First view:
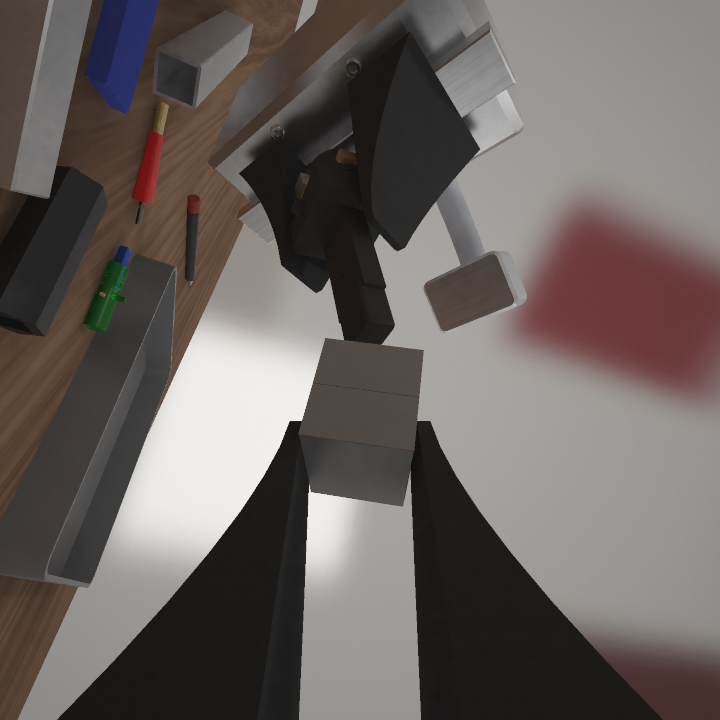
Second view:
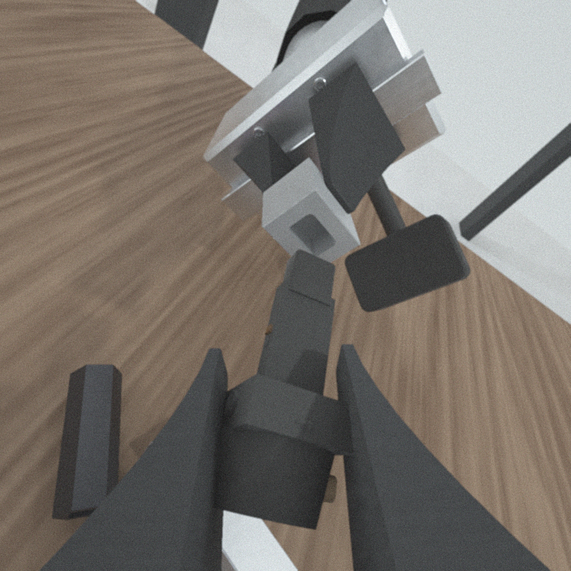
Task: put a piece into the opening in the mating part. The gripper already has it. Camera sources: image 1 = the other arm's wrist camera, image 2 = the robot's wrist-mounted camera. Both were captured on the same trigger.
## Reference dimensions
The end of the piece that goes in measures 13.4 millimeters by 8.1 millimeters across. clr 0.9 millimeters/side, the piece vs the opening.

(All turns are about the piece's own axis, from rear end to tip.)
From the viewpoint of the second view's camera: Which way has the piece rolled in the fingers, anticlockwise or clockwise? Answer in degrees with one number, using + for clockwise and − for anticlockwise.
25
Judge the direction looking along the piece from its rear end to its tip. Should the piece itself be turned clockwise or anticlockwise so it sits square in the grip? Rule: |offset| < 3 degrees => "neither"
Anticlockwise
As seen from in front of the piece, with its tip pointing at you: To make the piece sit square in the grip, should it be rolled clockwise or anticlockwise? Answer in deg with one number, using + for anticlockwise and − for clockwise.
-25
